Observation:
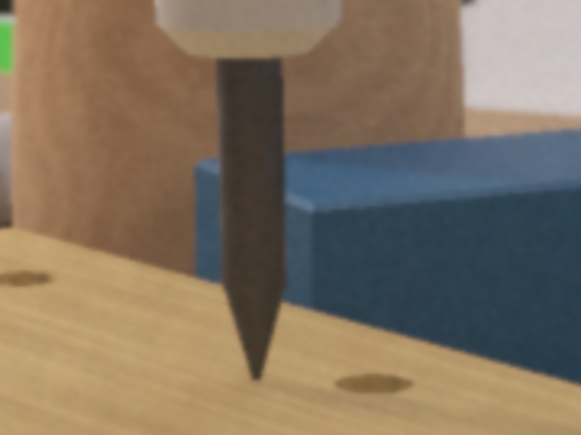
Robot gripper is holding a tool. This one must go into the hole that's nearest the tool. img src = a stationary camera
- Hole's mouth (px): (374, 383)
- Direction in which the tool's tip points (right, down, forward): [0.02, 0.96, 0.29]
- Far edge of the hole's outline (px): (373, 374)
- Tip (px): (256, 379)
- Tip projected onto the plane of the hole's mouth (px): (256, 381)
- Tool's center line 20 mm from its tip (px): (250, 96)
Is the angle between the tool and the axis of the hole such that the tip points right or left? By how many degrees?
Right, 1°
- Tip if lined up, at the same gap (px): (374, 381)
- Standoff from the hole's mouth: 0 mm
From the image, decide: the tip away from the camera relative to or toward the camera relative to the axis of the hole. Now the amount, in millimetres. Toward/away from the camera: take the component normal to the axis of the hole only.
Away, 1 mm
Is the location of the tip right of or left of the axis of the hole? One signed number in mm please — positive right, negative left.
-8
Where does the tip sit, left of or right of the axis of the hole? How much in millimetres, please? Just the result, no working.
Left, 8 mm
